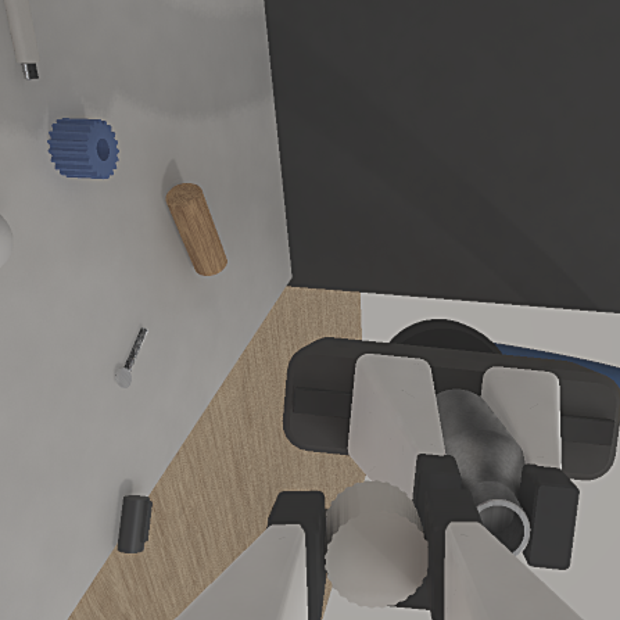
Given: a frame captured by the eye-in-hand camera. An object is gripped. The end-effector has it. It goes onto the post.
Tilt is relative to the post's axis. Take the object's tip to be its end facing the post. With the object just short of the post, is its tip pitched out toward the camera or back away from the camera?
Out toward the camera
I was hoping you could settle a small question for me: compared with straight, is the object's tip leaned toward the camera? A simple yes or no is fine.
Yes
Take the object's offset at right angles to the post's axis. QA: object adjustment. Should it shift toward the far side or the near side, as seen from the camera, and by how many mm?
Far side, 5.0 mm
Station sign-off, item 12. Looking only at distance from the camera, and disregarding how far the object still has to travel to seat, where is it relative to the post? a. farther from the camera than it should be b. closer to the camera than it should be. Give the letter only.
b
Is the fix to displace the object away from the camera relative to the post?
Yes
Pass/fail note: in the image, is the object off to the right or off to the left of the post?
Off to the left
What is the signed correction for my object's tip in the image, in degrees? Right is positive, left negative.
6°
